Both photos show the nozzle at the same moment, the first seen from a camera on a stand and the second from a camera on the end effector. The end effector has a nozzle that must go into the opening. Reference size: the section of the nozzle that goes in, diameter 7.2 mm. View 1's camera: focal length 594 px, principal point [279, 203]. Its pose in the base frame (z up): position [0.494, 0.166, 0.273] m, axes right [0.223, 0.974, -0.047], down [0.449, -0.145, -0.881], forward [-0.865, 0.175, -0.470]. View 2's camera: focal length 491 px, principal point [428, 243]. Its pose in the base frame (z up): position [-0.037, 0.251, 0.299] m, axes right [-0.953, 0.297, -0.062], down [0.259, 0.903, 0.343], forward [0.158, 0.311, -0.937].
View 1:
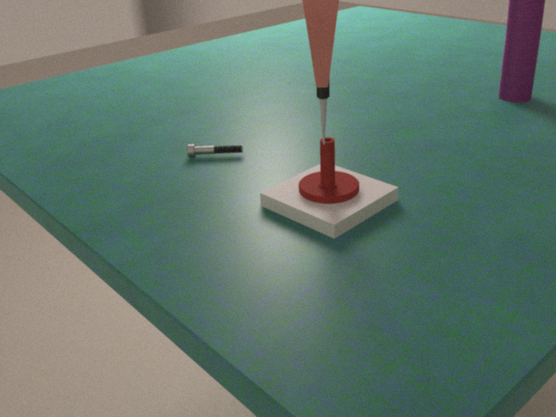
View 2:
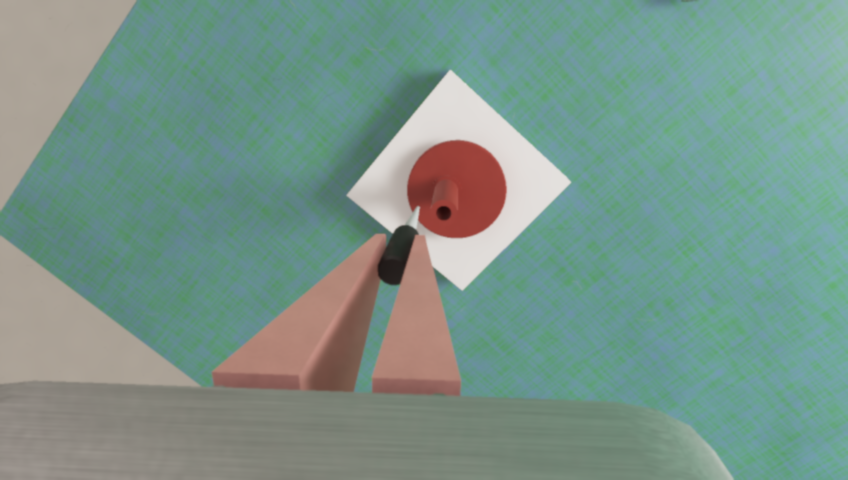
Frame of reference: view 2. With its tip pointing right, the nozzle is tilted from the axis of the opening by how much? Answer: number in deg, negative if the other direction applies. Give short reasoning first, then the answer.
Tip at [417, 207]
50 mm back along its center line: [404, 241]
If it were straight, that would be at [408, 241]
The difference has a component of 3.3 px left
At about 2.44 px/mm, that's 3.3 / 2.44 = 1.4 mm
Its tail end leans asin(1.4 / 50) = 2° that way, so its tip points right
Answer: 2
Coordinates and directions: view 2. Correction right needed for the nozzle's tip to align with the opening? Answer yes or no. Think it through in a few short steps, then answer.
Tip at [417, 207], opening at [443, 213]
Gap along the axis ≈ 1.3 mm
Pushed straight in, it lands at [418, 206]
Its miss has a component of 26.3 px left
Scale that way ≈ 1.97 px/mm
Offset = 26.3 / 1.97 = 13.4 mm
Answer: Yes
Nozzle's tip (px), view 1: [323, 144]
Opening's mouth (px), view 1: [327, 140]
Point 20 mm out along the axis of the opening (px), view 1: [327, 119]
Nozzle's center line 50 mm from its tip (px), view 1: [323, 92]
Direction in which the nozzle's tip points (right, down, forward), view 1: [0.05, 0.87, 0.49]
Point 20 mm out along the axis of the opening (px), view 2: [442, 225]
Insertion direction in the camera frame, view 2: [0.06, -0.34, 0.94]
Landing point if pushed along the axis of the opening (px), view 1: [323, 145]
